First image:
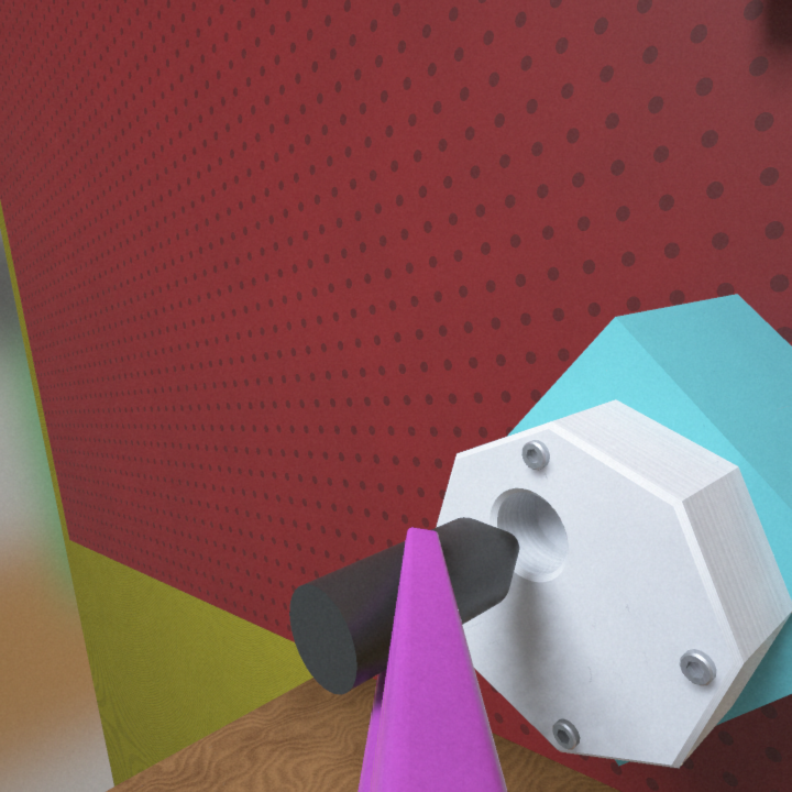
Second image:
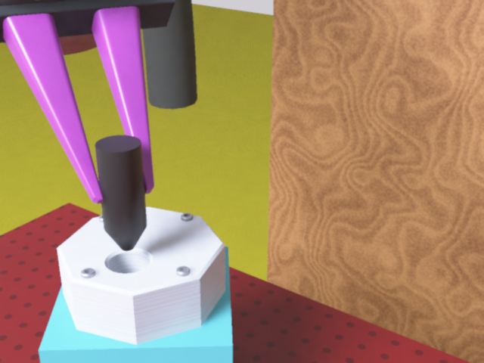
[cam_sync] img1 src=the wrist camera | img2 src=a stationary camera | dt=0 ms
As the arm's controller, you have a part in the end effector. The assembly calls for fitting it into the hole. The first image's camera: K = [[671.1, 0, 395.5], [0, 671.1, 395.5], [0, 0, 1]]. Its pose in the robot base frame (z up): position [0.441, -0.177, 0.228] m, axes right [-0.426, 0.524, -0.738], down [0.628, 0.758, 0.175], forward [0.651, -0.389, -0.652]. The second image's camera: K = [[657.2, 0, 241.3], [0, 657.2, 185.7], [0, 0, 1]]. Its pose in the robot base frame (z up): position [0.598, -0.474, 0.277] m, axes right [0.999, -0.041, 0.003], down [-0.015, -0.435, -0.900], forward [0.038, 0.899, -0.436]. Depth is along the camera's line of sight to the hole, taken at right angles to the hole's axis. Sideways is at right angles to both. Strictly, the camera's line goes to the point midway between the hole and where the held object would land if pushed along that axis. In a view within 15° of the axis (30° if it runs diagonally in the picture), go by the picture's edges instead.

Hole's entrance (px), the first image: (527, 535)
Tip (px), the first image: (508, 544)
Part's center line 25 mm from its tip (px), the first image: (434, 581)
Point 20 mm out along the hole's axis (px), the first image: (472, 563)
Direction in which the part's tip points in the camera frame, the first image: [0.74, -0.17, 0.65]
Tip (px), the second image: (127, 247)
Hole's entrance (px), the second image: (128, 260)
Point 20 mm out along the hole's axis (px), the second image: (125, 224)
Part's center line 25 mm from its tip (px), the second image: (123, 202)
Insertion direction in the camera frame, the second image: [0.00, 0.90, 0.44]
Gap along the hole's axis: 7.1 mm
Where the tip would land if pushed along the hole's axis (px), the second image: (128, 260)
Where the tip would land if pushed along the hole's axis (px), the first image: (527, 535)
